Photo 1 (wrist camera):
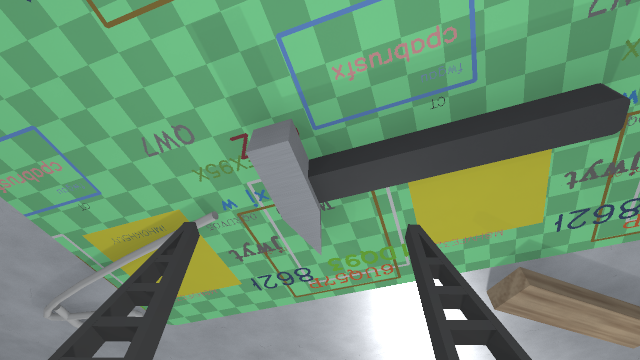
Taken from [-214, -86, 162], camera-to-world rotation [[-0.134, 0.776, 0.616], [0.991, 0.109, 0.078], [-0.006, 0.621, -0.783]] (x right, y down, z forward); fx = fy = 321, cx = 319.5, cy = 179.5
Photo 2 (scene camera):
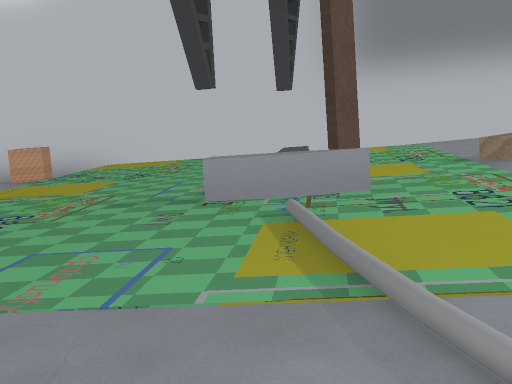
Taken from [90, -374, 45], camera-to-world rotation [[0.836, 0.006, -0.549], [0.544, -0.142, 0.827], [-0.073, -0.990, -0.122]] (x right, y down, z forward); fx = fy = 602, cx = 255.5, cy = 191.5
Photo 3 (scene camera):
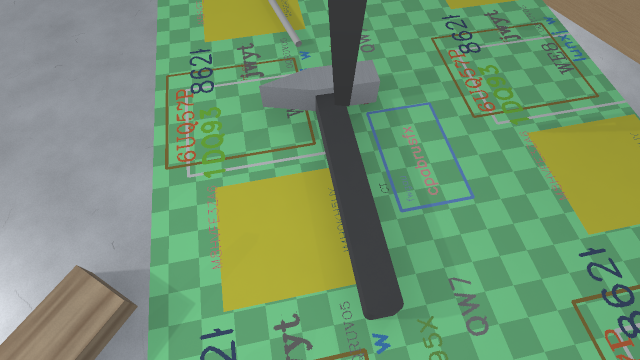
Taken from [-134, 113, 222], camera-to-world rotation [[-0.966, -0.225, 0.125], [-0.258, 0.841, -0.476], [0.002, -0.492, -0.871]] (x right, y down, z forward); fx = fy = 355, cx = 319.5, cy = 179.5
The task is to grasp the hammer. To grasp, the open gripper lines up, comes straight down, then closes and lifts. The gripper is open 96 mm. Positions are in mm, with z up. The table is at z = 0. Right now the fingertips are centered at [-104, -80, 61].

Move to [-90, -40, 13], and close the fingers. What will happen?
A finger hits the hammer on the way in.

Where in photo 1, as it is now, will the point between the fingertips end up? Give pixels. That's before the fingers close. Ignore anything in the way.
[367, 193]

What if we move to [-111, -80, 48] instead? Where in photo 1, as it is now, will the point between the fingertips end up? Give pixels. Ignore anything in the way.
[304, 200]

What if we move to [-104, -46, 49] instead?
[371, 218]

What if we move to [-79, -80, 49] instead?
[298, 244]

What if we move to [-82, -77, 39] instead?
[304, 228]
